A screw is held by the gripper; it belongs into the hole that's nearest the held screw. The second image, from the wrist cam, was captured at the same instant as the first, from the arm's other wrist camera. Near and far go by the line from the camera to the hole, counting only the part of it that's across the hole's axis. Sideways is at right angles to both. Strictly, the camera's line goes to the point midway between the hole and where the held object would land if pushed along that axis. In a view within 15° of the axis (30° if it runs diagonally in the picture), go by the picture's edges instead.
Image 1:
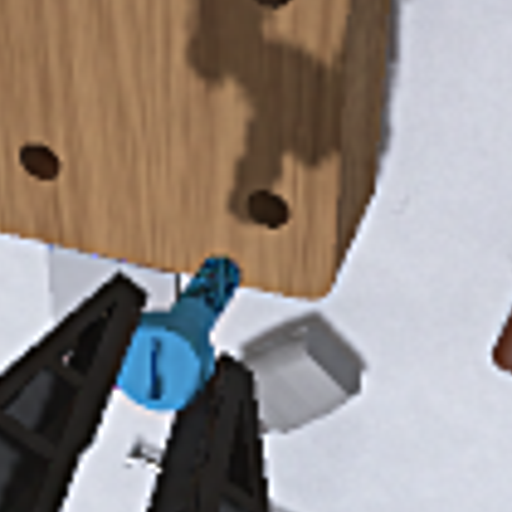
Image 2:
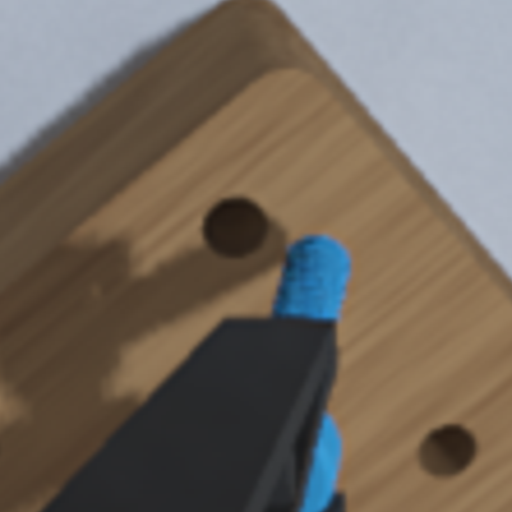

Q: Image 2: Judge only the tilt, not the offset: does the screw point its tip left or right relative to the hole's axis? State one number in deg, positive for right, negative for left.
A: 20

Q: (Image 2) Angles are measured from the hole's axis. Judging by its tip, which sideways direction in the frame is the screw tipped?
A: Right

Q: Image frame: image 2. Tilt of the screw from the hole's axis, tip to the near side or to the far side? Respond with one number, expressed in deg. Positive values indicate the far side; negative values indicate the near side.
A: -1

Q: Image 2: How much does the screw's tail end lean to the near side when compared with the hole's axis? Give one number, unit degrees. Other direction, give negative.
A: -1

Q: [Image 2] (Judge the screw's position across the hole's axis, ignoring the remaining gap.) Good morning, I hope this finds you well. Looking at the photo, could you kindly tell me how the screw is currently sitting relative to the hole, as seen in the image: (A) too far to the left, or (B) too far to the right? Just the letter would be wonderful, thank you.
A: B

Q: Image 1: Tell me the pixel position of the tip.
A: (221, 274)

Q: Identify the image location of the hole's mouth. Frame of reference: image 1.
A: (267, 209)

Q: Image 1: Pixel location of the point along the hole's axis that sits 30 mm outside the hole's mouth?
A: (191, 351)

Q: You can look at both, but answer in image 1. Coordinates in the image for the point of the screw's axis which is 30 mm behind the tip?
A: (162, 362)

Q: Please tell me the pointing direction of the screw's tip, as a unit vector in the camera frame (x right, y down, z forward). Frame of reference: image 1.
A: [0.16, -0.39, 0.91]

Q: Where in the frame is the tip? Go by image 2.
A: (319, 260)

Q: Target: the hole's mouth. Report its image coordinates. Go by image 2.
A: (235, 227)

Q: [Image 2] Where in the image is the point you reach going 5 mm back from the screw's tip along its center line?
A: (311, 290)

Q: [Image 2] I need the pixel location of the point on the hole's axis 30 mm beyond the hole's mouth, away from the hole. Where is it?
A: (291, 374)

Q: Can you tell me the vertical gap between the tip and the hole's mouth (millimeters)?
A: 9.5 mm

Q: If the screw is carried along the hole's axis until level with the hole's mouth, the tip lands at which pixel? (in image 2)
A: (300, 219)

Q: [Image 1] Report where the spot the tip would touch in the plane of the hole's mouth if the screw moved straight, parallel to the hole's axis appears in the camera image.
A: (243, 233)
